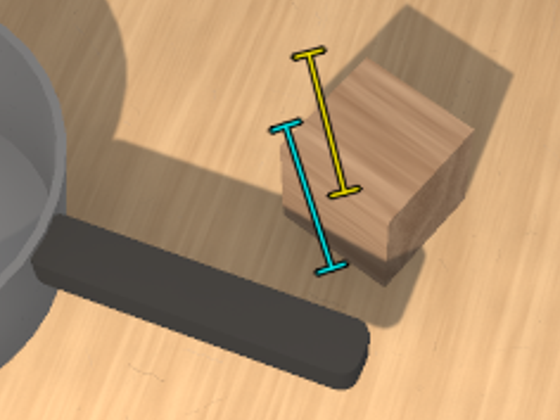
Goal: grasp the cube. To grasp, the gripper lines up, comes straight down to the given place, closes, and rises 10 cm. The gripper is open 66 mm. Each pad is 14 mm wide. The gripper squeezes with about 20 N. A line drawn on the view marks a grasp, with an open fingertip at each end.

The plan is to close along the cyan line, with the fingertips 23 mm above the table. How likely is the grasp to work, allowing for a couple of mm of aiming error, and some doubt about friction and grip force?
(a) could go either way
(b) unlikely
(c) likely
b
